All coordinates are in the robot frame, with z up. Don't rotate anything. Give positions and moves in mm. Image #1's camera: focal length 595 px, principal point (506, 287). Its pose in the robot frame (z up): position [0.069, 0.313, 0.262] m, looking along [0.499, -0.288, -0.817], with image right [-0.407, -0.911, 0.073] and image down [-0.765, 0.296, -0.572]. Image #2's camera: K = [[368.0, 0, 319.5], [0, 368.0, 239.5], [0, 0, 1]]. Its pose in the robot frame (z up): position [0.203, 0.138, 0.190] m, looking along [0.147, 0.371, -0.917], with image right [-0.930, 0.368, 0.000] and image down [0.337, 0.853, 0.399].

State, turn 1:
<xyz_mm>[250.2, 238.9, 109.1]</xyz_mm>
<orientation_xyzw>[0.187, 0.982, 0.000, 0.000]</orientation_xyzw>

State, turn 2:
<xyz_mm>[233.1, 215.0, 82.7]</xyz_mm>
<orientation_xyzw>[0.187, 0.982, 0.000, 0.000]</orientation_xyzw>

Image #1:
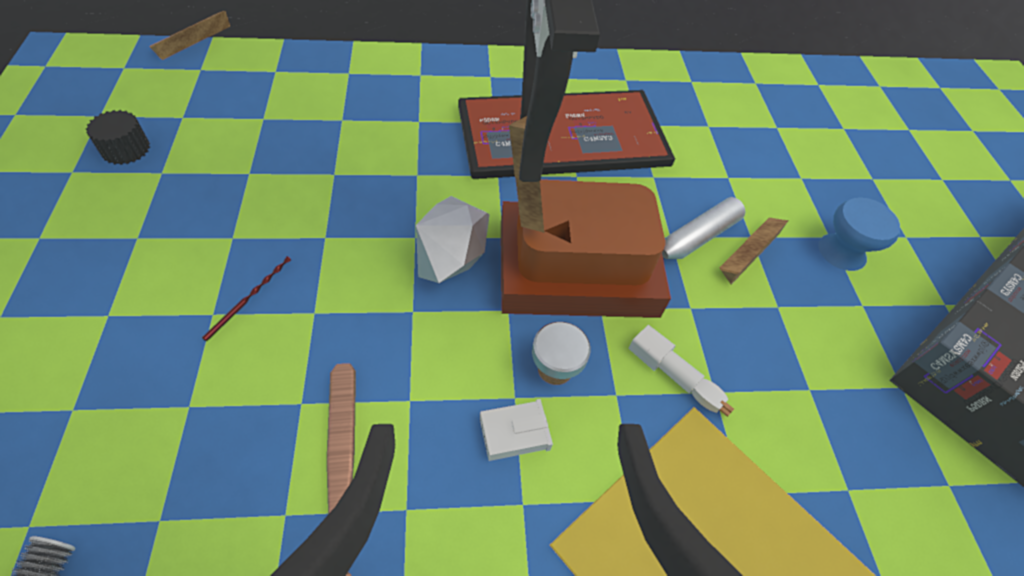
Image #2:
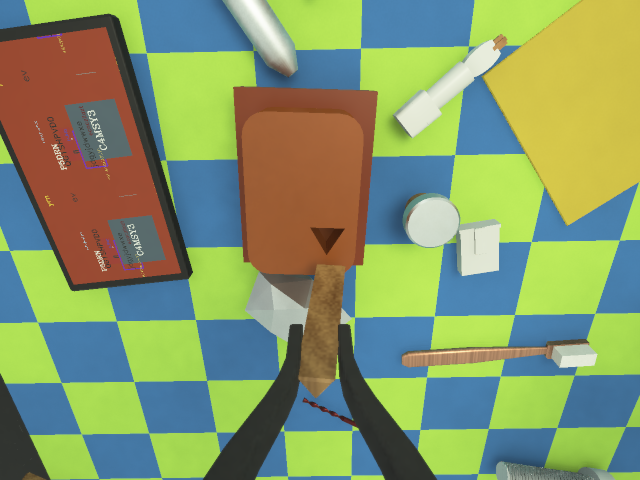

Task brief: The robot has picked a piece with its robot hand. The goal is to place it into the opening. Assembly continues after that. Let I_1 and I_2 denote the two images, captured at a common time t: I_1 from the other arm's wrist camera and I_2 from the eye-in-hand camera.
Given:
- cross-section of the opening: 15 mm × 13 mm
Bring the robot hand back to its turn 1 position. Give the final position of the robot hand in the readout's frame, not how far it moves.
[250.2, 238.9, 109.1]
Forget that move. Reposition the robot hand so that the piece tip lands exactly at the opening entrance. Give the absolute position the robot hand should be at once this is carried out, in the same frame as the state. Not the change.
[229.9, 202.1, 77.1]
